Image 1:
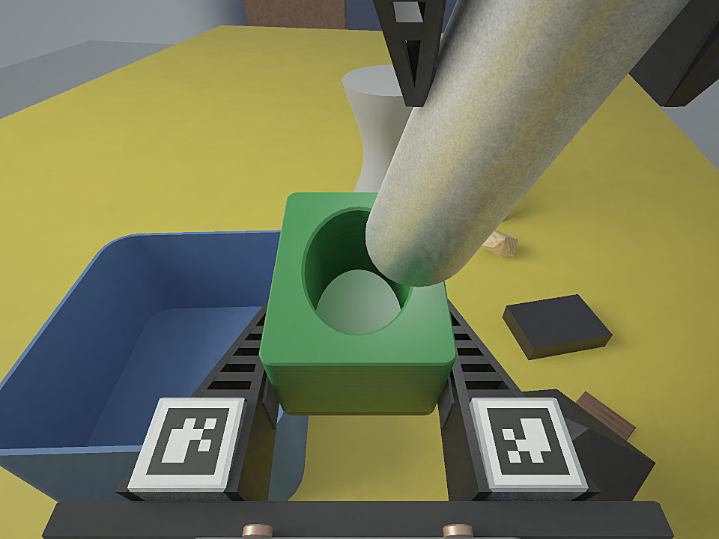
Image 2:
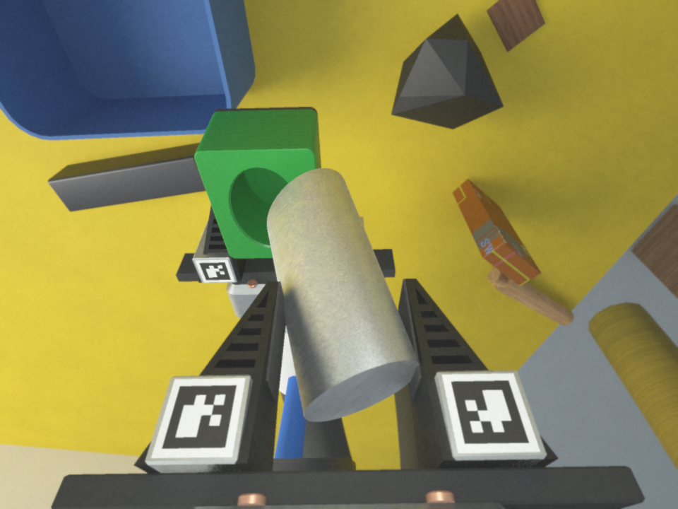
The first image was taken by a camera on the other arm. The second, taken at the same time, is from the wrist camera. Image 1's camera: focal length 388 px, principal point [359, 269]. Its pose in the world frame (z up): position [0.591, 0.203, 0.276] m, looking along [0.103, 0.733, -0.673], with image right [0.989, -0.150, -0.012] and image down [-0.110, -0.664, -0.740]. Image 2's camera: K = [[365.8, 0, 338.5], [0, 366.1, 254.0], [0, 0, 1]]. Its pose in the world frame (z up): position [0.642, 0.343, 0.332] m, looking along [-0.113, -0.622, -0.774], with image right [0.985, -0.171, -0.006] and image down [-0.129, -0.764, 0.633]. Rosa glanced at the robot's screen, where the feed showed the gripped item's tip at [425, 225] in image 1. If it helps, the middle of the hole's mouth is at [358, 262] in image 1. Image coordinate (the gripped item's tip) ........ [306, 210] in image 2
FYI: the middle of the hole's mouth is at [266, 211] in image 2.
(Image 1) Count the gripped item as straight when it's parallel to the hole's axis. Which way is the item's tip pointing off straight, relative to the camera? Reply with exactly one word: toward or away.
away
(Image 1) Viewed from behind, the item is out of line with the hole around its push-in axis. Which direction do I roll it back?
Counterclockwise
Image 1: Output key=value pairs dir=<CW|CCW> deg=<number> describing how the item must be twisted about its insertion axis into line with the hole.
dir=CCW deg=31
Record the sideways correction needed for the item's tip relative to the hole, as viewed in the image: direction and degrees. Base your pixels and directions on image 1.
Right, 15°
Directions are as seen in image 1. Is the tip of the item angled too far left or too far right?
Too far left
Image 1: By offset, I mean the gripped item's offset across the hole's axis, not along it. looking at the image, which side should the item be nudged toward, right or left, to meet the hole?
left
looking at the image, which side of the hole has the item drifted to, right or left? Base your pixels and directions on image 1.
right
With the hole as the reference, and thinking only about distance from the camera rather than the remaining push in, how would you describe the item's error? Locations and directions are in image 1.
Further from the camera than the target
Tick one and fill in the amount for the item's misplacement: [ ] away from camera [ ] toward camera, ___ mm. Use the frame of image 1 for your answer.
Away from camera, 7.9 mm
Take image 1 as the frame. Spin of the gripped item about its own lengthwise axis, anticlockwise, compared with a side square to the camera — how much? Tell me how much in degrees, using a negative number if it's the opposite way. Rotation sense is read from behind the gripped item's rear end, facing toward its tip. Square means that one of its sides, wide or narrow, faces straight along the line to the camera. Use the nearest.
-3
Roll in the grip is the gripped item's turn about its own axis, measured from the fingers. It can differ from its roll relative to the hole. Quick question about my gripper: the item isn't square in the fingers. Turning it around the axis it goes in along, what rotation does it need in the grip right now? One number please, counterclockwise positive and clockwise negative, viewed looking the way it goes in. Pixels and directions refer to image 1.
32°
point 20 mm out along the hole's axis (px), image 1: [358, 198]
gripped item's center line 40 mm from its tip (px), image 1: [523, 64]
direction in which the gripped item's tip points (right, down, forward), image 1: [-0.25, 0.54, 0.81]
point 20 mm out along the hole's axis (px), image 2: [259, 250]
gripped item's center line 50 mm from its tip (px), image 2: [342, 336]
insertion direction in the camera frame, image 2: [-0.01, -0.74, 0.67]
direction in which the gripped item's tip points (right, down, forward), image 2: [-0.26, -0.77, 0.58]
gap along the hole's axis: 6.6 mm
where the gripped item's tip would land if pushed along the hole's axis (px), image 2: [307, 198]
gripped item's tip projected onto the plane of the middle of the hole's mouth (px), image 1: [422, 244]
